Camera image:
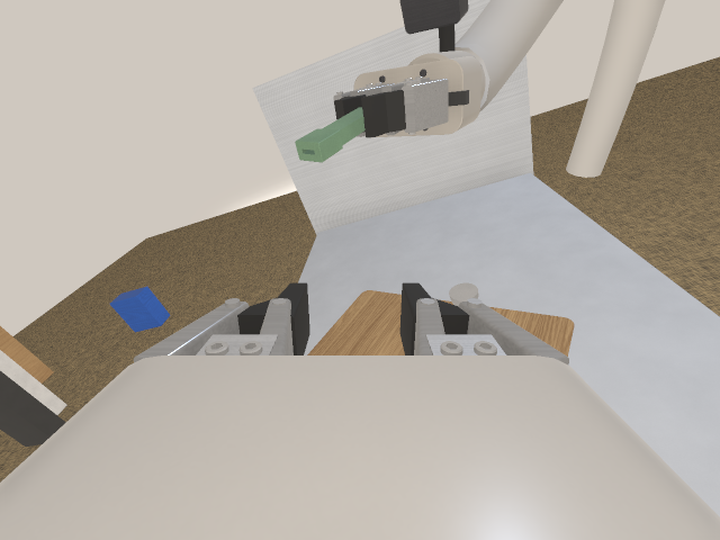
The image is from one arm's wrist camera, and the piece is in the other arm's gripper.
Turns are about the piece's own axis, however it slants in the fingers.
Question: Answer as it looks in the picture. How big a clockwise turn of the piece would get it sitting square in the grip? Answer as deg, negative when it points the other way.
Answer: -5
